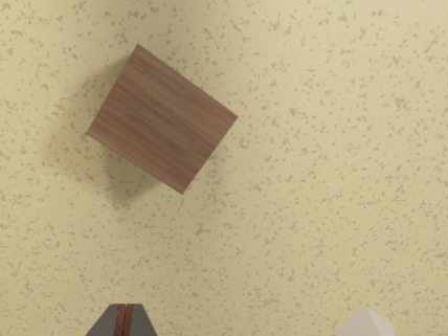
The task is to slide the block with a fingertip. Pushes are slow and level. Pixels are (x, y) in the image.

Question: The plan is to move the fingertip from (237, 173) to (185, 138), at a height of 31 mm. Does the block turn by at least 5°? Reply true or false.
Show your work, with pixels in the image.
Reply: In the image, it goes mostly left.
The center of mass is at (160, 119).
The push's line passes through the center of mass.
Pushing left, through the center of mass, slides it with almost no turn.
Answer: false
